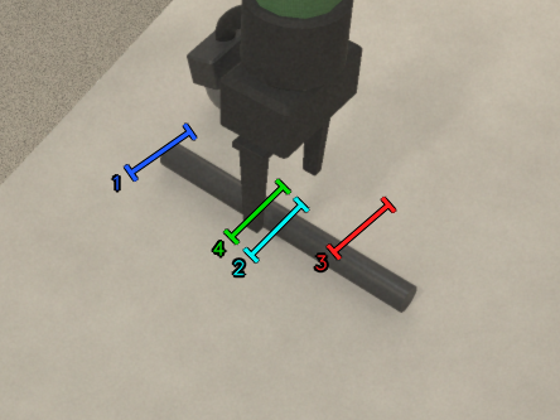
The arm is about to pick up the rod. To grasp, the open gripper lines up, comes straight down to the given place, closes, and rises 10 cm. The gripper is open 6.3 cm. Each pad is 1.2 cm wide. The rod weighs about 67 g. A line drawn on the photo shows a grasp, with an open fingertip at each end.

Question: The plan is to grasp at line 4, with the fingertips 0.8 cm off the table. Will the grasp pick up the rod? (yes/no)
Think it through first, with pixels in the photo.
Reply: Open fingertips: (231, 236) and (283, 186)
Way in: clear.
The fingers overlap it by 1.3 cm from their tips.
Width at the pads: 2.0 cm
Once gripped, the pads press on it head-on.
Weight: about 67 g
Center of mass: (281, 221), 2.1 cm horizontally from the middle of where it's gripped
The pads can hold that.
Answer: yes
